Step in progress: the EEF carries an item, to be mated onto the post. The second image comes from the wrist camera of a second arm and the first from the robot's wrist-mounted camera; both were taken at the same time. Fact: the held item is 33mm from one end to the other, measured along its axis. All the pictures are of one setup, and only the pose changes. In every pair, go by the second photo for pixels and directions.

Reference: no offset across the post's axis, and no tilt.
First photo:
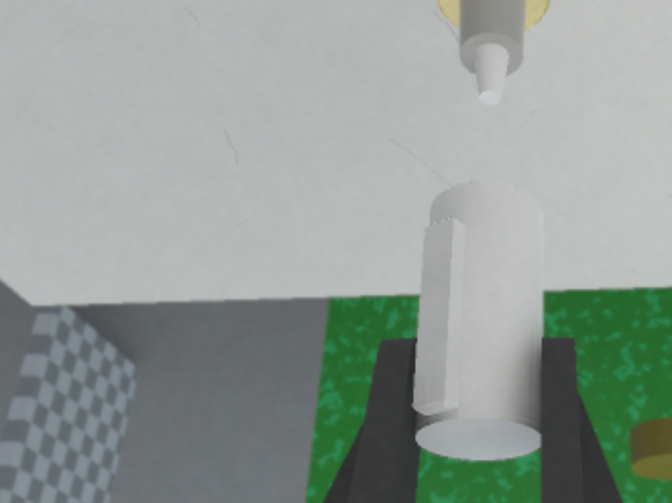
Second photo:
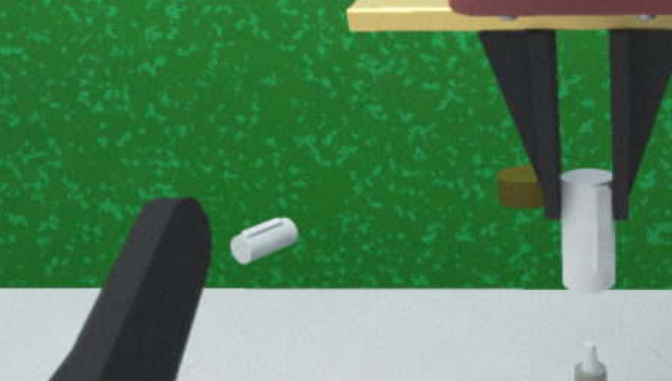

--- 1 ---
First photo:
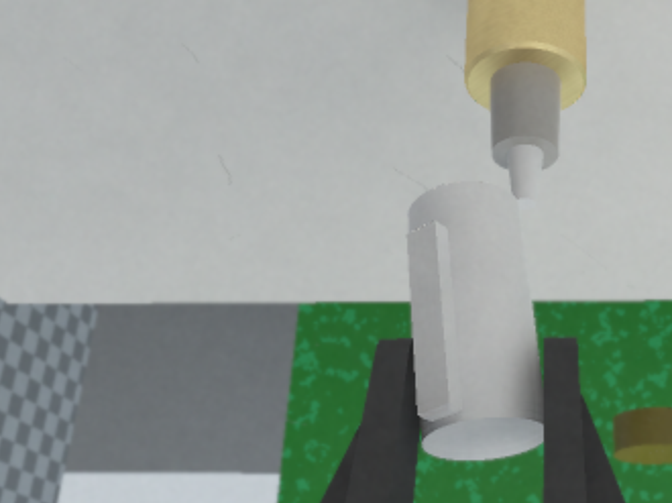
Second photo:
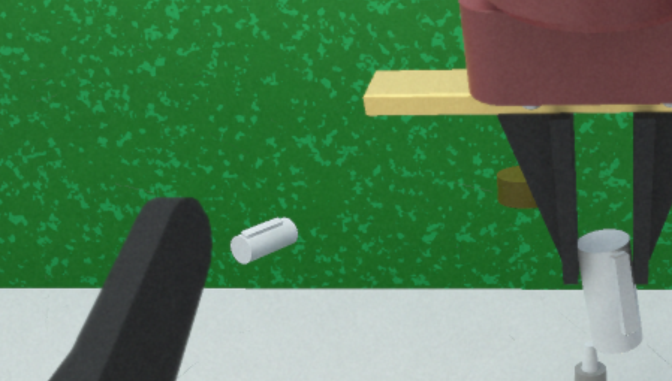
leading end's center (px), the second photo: [617, 340]

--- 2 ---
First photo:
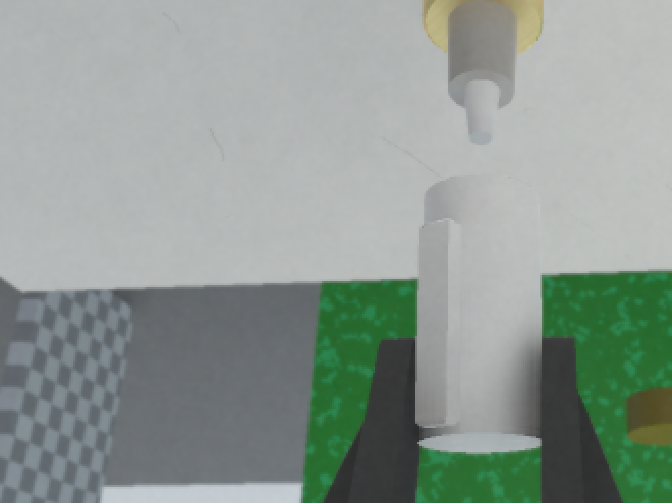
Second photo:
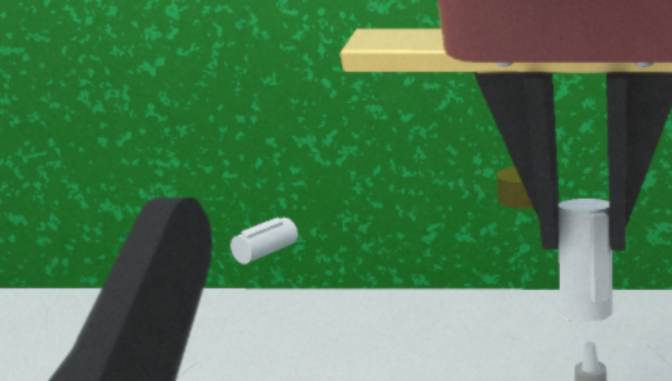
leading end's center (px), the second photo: [586, 313]

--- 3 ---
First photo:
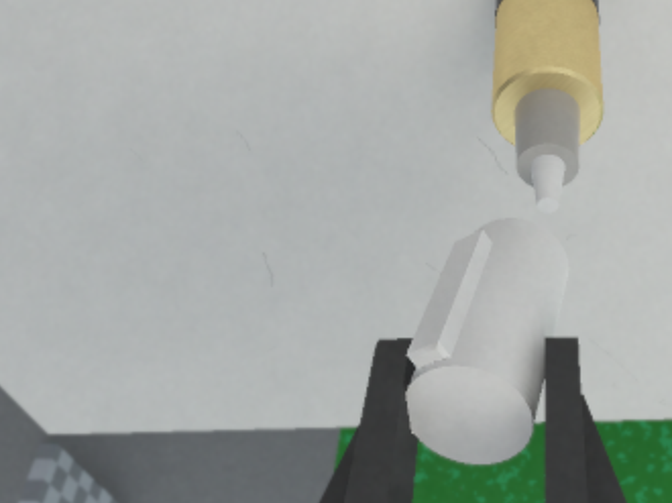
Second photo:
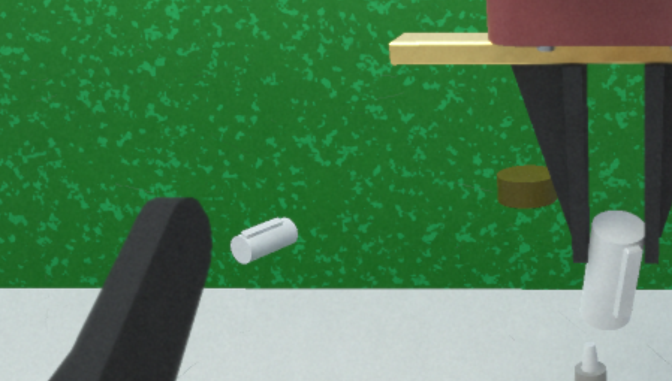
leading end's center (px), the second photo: [605, 313]
